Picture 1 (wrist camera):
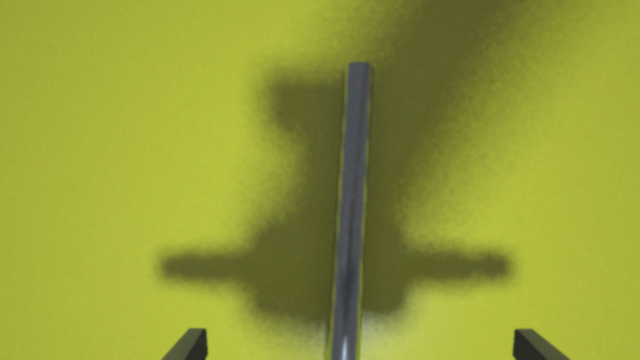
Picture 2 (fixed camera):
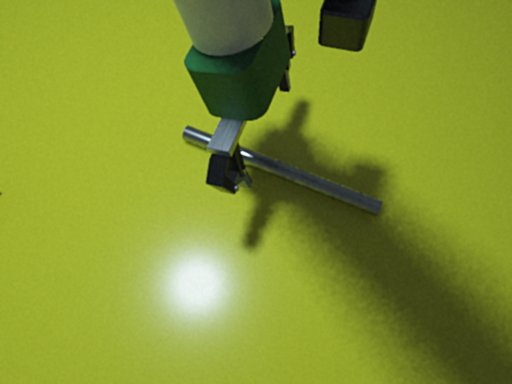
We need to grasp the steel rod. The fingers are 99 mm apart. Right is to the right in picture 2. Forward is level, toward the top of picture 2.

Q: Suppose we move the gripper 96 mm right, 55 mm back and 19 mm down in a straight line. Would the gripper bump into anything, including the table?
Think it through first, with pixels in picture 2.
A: Path of the gripper's tip: [267, 133] to [378, 199]
Height above the table: 63 mm to 44 mm
Nothing is in the way.
Answer: No
